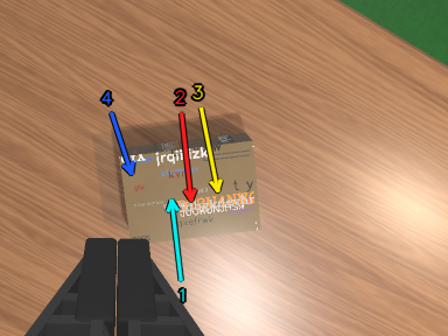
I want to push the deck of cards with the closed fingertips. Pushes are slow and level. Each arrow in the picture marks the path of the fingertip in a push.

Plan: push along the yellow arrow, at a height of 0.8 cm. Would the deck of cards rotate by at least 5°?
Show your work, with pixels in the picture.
The push goes from [201, 108] to [217, 190].
In the picture, it goes mostly down.
The center of mass is at [189, 188].
The push's line passes right of the center of mass.
Pushing down, right of the center of mass, turns it clockwise.
Answer: Yes.
